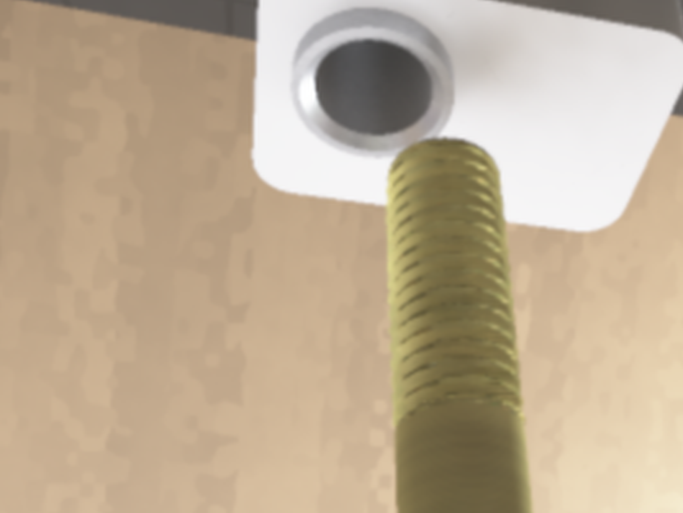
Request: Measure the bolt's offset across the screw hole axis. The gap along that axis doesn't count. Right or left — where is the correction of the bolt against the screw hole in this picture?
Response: Left
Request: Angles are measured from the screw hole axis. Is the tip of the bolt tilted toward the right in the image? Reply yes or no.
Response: no
